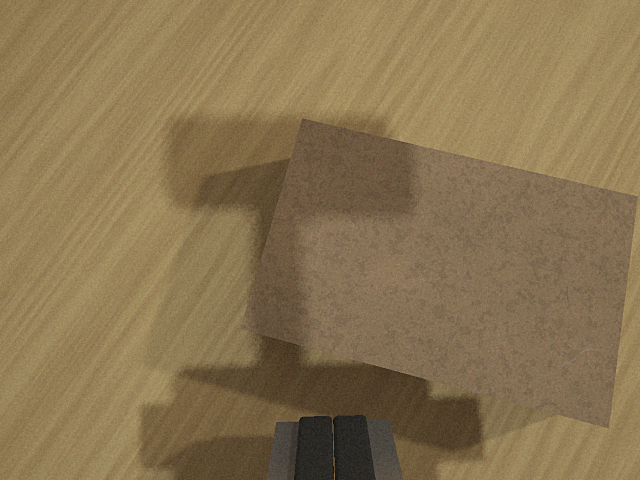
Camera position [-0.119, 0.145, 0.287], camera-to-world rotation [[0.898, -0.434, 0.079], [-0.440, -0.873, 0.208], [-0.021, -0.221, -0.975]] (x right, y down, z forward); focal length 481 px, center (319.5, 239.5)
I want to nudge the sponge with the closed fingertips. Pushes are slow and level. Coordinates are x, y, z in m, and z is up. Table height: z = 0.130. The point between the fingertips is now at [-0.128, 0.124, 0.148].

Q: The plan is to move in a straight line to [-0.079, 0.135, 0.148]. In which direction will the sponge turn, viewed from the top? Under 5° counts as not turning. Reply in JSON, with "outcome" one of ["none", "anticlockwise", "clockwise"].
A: {"outcome": "anticlockwise"}

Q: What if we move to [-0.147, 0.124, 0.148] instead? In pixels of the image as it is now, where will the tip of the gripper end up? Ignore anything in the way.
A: [271, 467]

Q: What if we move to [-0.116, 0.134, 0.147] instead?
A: [357, 377]
